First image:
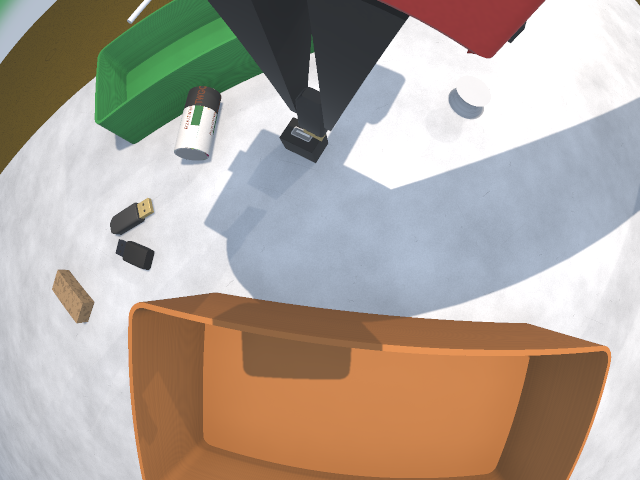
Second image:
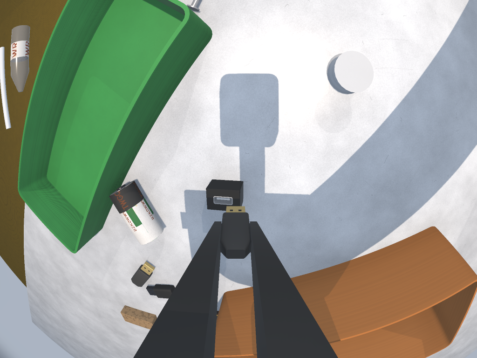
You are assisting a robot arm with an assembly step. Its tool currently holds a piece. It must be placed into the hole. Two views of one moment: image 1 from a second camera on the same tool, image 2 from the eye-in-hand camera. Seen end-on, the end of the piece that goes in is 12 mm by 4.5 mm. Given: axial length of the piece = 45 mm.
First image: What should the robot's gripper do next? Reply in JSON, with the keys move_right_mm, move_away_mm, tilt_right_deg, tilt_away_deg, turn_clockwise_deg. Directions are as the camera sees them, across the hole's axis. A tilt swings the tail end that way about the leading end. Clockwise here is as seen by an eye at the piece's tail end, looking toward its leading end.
{"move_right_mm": -6.9, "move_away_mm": 8.0, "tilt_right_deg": -6, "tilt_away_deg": 7, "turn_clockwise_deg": 0}
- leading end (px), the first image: [314, 133]
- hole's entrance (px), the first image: [302, 134]
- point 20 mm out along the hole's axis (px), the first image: [295, 118]
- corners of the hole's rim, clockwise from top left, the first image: [295, 127], [312, 134], [308, 141], [291, 133]
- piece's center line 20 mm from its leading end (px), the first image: [314, 119]
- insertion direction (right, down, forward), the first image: [0.13, 0.08, 0.99]
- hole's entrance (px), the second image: [223, 200]
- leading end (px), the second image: [235, 209]
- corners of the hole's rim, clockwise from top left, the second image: [214, 196], [231, 198], [231, 204], [214, 203]
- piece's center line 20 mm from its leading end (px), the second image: [235, 225]
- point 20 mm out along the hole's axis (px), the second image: [216, 214]
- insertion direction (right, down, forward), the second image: [0.16, -0.37, 0.92]
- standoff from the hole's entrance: 10.5 mm
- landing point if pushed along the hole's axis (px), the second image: [238, 201]
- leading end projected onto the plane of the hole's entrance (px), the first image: [316, 141]
